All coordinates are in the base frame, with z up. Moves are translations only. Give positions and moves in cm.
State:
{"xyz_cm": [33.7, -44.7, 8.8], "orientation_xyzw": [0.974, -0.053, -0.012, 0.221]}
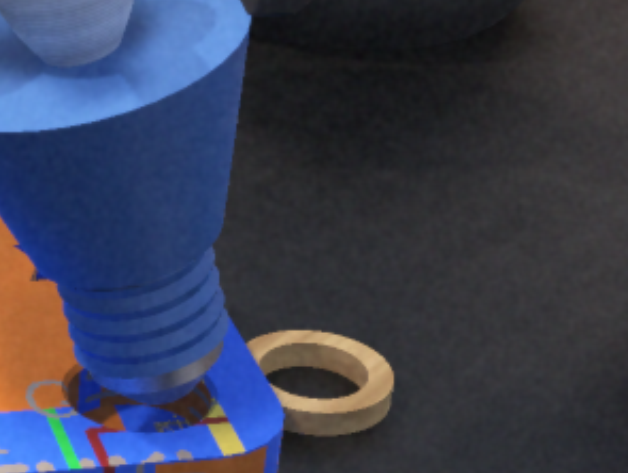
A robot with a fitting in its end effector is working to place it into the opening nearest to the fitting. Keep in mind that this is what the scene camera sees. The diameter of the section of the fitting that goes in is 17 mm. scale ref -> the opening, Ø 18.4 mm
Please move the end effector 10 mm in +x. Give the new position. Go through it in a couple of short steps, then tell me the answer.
Now at [33.7, -44.7, 8.8]
Move by [1.0, 0.0, 0.0]
x: 33.7 + 1.0 = 34.7
y: -44.7 + 0.0 = -44.7
z: 8.8 + 0.0 = 8.8
Final answer: [34.7, -44.7, 8.8]
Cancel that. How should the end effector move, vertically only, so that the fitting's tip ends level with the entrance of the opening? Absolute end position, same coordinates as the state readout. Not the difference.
[33.7, -44.7, 8.7]
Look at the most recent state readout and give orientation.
[0.974, -0.053, -0.012, 0.221]
